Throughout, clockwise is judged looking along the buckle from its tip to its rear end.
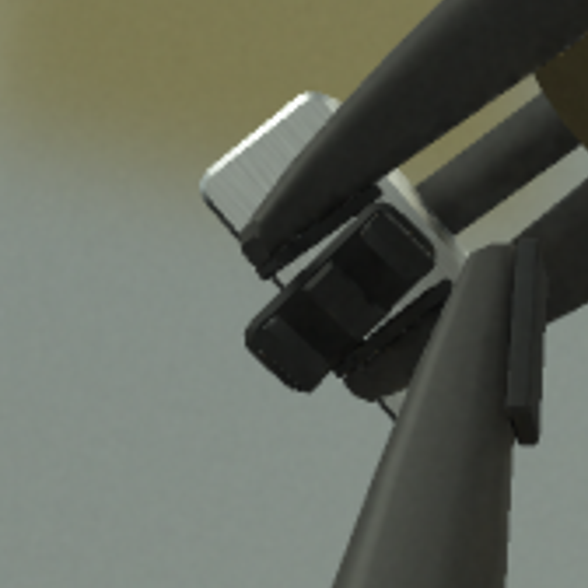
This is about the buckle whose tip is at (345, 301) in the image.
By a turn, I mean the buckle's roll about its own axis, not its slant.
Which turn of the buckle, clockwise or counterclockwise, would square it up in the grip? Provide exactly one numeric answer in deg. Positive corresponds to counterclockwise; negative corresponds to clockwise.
-8.7
